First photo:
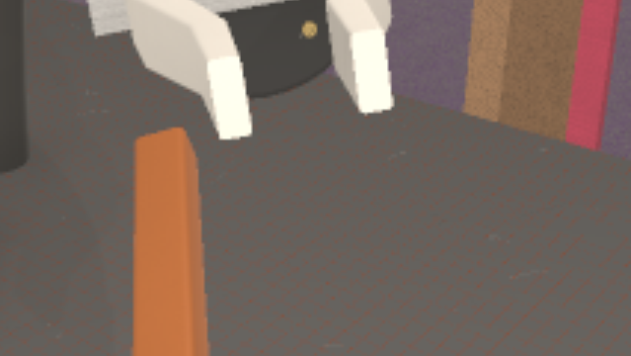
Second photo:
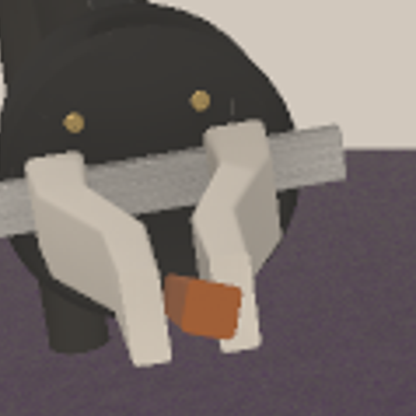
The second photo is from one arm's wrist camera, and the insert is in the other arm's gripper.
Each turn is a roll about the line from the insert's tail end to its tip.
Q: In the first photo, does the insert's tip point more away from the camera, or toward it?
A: Away
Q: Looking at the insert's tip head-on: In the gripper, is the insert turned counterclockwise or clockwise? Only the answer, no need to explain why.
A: Clockwise
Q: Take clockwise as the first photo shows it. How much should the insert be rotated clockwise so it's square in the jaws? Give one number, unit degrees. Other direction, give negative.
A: 19
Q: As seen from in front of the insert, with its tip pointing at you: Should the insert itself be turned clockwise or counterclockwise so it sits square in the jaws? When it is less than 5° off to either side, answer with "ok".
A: Counterclockwise
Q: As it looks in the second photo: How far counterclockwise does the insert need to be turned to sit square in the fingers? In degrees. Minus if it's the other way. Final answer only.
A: 19
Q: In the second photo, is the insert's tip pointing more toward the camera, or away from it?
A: Toward
